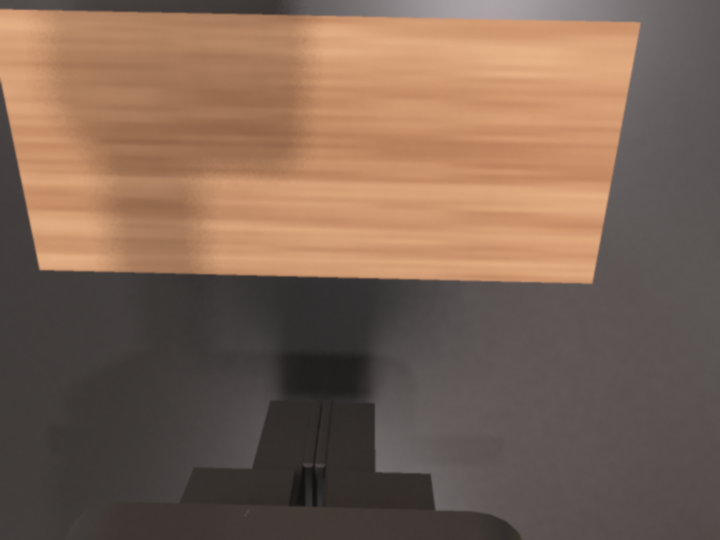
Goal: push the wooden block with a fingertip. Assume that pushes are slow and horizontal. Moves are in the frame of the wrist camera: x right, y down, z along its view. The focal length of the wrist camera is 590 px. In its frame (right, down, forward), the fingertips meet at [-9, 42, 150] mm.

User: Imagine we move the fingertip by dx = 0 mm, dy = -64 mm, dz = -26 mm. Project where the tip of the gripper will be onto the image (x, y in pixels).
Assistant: [317, 166]

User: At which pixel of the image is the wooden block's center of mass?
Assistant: [319, 142]

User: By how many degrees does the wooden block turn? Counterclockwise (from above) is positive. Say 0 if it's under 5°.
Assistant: 0

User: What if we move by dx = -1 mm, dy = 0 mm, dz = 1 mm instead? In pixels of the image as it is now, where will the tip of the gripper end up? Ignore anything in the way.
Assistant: [321, 435]
